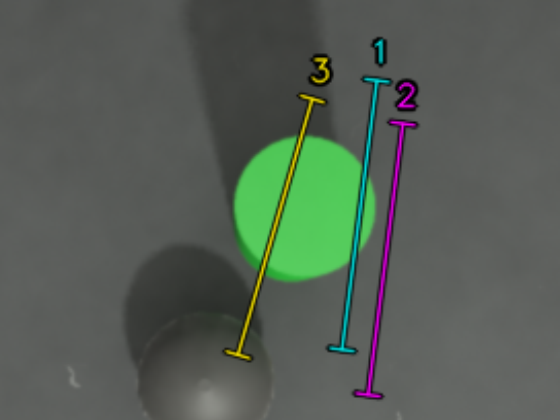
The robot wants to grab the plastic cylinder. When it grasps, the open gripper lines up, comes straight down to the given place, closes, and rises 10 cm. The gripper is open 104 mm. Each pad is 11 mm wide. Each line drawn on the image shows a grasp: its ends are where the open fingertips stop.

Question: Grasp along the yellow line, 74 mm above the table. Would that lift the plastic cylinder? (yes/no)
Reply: yes
